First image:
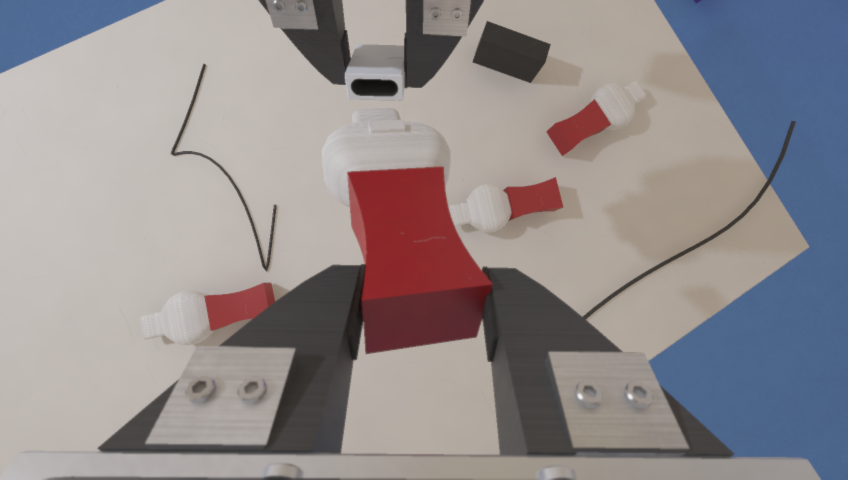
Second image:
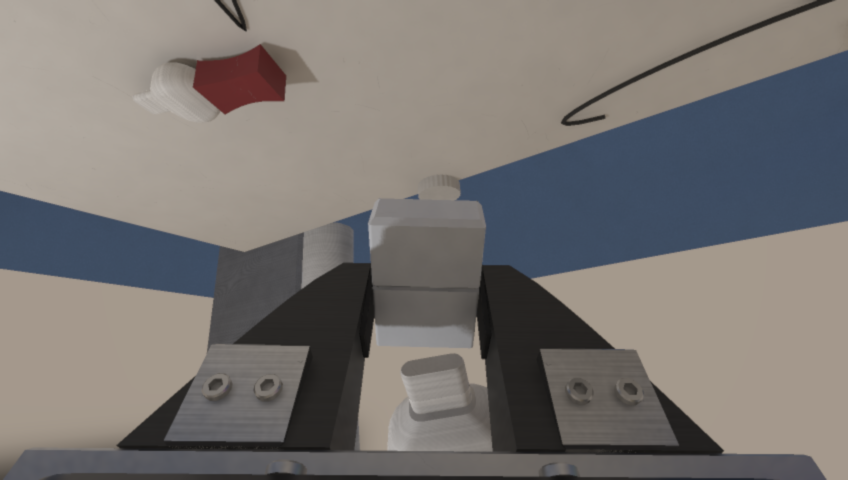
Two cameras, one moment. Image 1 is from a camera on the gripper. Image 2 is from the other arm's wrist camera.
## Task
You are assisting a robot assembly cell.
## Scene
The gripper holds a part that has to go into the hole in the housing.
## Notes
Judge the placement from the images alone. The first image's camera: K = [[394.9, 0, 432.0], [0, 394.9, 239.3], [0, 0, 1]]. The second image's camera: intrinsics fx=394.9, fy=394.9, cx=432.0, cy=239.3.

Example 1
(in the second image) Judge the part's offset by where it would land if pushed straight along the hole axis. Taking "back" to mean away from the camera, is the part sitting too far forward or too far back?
too far back

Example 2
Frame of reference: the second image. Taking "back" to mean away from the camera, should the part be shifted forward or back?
forward

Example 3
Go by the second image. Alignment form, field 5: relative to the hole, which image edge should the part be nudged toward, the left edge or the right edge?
Left edge

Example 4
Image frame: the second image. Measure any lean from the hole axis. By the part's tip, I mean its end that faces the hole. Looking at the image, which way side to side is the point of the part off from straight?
Left
